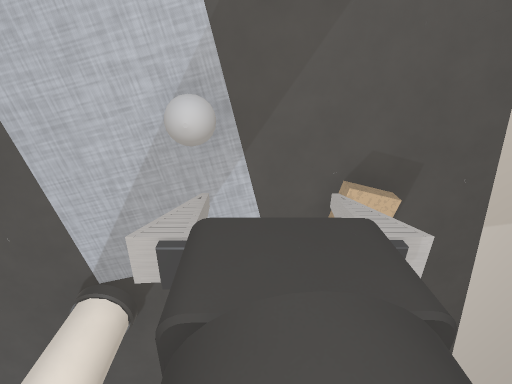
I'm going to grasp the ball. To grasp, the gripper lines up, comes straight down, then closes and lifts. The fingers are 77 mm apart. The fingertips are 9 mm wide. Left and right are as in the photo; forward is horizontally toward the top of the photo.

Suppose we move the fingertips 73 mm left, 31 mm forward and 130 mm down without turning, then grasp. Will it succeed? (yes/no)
yes

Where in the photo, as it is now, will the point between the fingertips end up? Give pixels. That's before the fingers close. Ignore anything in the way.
[189, 116]

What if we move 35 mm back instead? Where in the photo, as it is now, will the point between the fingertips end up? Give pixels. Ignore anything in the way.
[269, 246]

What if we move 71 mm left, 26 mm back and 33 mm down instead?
[175, 213]

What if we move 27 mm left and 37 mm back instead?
[229, 249]

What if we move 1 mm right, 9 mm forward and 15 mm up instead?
[274, 197]

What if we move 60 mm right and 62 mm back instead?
[351, 275]

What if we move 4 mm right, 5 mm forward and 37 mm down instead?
[272, 171]

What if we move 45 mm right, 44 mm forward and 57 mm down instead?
[325, 114]

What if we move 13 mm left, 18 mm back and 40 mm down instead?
[249, 199]
